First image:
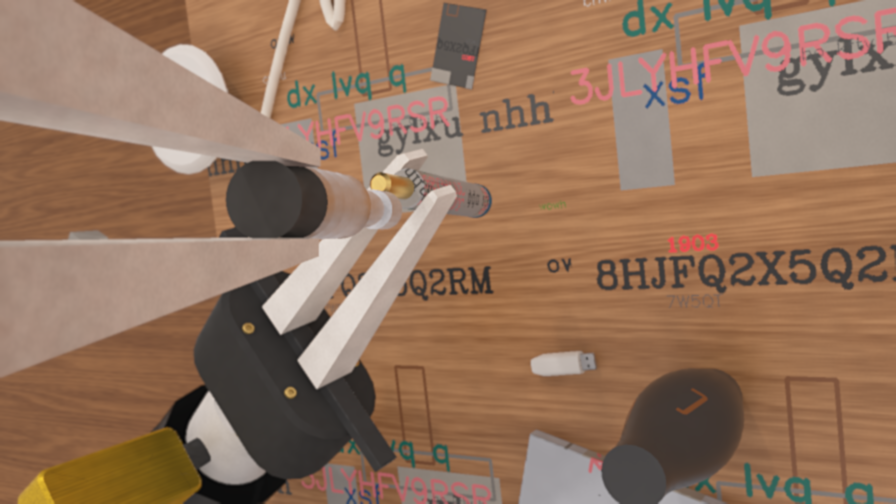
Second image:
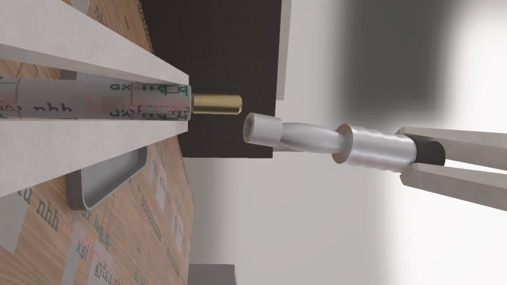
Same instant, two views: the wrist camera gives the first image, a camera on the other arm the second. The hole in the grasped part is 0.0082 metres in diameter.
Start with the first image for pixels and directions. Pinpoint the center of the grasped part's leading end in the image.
(384, 210)

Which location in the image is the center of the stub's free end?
(378, 183)

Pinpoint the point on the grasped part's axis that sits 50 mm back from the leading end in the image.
(329, 205)

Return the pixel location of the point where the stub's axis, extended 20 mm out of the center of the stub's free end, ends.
(347, 178)

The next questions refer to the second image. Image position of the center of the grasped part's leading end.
(247, 127)

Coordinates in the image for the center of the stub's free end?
(240, 104)

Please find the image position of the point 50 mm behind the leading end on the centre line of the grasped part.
(357, 146)

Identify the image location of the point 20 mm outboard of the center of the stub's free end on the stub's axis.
(289, 106)

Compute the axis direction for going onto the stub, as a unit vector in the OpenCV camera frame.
[-0.98, -0.01, -0.21]

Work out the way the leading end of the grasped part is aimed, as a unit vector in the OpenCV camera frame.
[-0.93, -0.15, -0.34]

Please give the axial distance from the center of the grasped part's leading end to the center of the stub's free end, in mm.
2.5 mm

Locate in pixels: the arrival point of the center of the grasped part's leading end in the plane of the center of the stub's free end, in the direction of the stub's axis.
(241, 127)

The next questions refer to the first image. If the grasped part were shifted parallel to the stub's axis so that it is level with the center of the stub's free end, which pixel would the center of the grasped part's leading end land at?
(387, 210)

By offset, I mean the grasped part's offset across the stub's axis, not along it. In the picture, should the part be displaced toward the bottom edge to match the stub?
No

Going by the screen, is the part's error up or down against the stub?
The error is down on the screen.

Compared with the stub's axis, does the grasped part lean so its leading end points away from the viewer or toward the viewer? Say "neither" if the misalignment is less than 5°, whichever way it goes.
away

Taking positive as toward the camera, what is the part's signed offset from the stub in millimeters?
+4.6 mm

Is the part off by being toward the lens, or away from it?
Toward the lens, 4.6 mm.

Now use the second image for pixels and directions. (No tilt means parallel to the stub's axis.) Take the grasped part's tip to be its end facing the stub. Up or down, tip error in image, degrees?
Up 8°

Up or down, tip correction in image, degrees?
Down 8°

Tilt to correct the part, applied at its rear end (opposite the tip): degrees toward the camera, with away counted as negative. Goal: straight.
7°
